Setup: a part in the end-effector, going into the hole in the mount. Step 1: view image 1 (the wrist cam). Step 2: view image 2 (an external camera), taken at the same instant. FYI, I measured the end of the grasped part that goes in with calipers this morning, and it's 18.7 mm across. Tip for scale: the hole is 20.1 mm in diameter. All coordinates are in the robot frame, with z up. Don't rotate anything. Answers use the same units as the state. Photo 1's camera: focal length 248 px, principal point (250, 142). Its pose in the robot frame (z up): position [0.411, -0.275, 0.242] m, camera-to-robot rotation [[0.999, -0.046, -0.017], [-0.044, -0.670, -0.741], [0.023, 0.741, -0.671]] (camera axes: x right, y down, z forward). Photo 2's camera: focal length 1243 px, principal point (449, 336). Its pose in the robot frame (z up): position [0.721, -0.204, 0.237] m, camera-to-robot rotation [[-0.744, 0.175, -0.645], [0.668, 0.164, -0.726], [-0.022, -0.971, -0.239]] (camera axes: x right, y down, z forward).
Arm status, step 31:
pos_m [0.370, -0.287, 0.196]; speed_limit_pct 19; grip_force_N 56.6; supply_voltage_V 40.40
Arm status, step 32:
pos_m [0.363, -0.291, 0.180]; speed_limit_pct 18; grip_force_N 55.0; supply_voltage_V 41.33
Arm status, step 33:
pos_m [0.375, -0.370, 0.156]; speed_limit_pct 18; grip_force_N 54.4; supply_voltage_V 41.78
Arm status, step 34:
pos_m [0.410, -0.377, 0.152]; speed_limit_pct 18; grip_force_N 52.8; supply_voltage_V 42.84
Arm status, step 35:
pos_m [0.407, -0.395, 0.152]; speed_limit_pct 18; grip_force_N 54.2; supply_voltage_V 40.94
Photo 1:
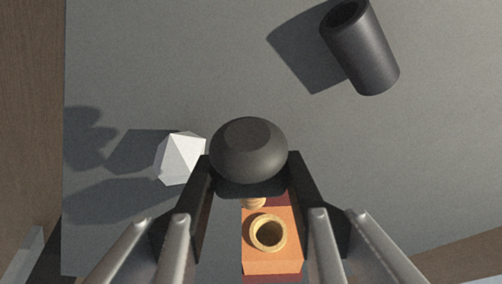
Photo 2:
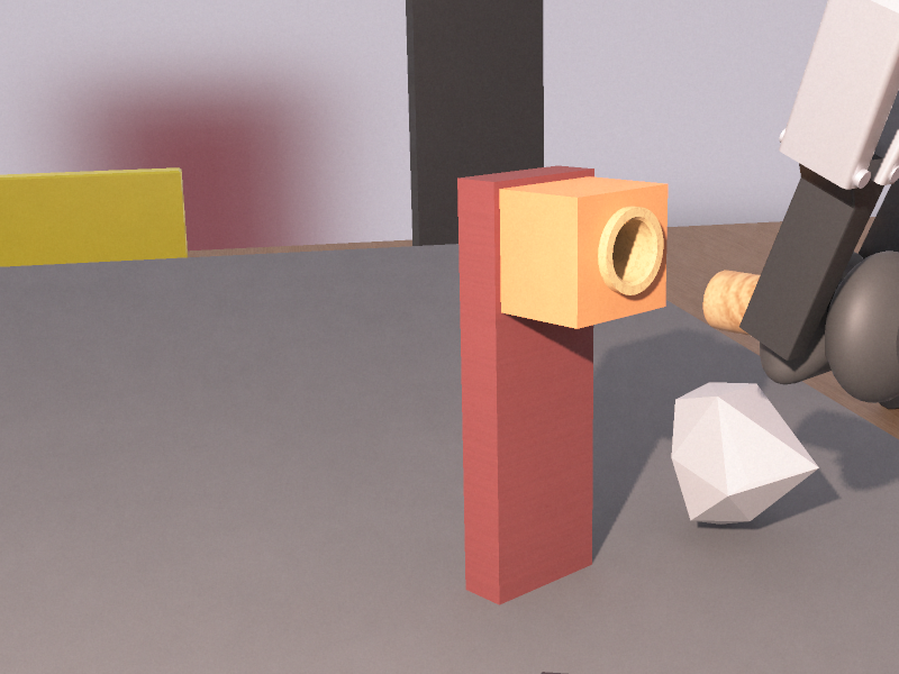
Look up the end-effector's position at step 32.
[0.363, -0.291, 0.180]
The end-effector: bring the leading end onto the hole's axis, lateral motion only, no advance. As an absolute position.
[0.417, -0.395, 0.166]
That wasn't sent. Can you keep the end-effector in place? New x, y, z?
[0.407, -0.395, 0.152]
